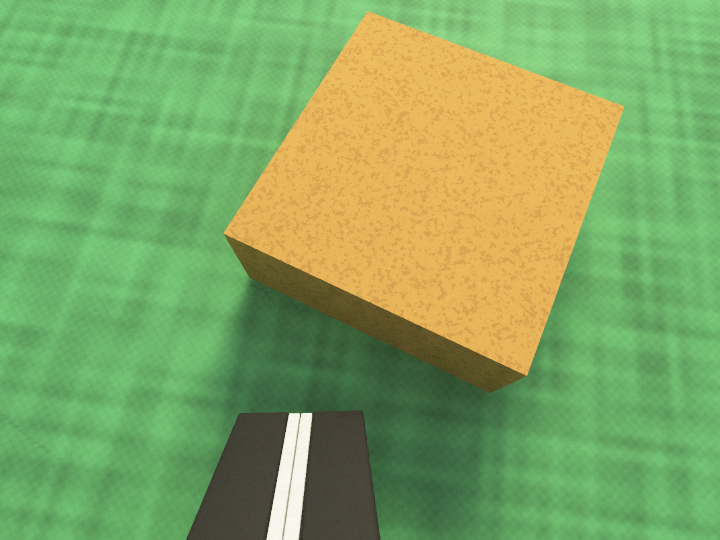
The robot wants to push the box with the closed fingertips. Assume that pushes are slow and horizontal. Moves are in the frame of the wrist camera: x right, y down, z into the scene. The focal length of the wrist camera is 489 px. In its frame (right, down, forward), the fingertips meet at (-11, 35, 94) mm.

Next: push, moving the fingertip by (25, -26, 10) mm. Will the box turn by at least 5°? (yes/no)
yes

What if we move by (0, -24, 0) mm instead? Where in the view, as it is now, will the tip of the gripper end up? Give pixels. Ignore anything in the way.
(303, 326)
